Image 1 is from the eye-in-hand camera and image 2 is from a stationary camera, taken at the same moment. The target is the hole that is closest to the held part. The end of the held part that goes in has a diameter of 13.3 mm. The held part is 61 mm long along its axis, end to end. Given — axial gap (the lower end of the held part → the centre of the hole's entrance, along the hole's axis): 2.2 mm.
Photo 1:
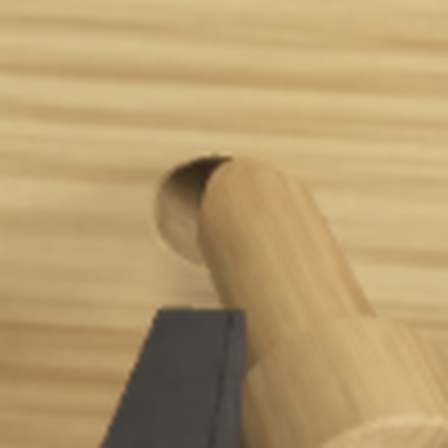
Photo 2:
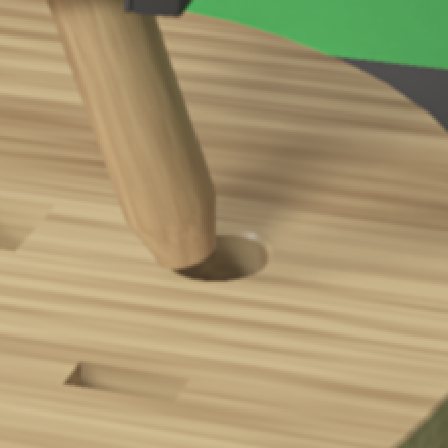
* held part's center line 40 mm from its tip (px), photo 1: x=330, y=386
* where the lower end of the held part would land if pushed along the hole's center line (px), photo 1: x=244, y=183
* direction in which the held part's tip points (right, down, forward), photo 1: [-0.25, -0.46, 0.85]
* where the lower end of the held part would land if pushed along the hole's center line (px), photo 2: x=188, y=267
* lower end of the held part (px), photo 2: x=187, y=253
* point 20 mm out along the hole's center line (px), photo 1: x=200, y=308

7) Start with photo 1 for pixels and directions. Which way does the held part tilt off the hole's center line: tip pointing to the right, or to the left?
left

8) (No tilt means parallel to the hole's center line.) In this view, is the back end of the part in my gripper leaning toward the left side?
No
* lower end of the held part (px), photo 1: x=242, y=191
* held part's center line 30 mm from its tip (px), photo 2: x=121, y=65

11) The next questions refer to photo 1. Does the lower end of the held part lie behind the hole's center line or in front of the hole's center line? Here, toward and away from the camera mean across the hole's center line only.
in front

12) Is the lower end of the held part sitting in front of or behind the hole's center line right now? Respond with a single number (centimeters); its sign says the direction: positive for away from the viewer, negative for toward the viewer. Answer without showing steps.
-0.48
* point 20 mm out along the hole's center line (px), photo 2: x=212, y=130
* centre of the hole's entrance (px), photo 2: x=218, y=254
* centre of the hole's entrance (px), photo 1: x=216, y=217

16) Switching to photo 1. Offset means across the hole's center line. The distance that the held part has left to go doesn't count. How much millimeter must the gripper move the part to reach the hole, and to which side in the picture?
2.4 mm to the left

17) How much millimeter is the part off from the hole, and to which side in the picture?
2.4 mm to the right
